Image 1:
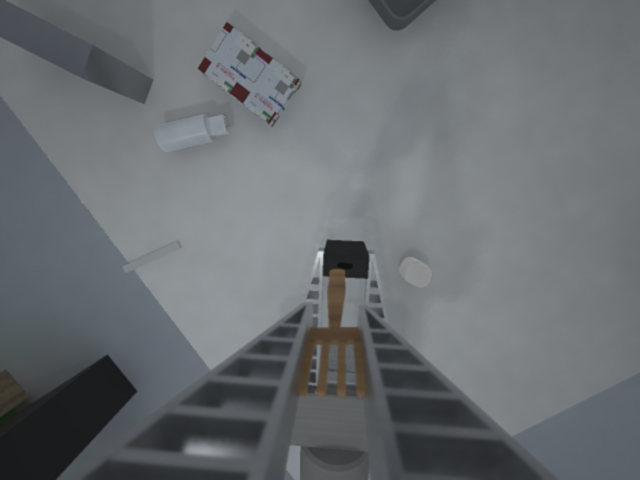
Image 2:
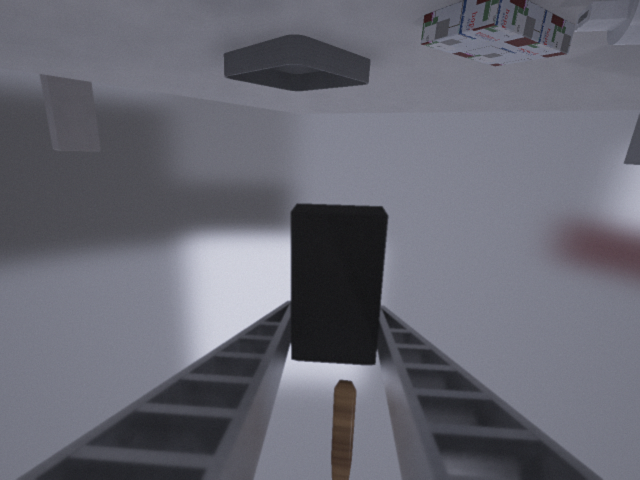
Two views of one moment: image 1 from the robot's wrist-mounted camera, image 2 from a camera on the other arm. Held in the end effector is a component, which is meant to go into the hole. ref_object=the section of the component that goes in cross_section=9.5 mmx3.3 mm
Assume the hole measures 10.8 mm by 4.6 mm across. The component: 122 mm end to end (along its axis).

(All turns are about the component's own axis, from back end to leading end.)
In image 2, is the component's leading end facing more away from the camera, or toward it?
toward
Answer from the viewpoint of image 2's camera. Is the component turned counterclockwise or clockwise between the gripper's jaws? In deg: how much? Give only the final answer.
4° clockwise
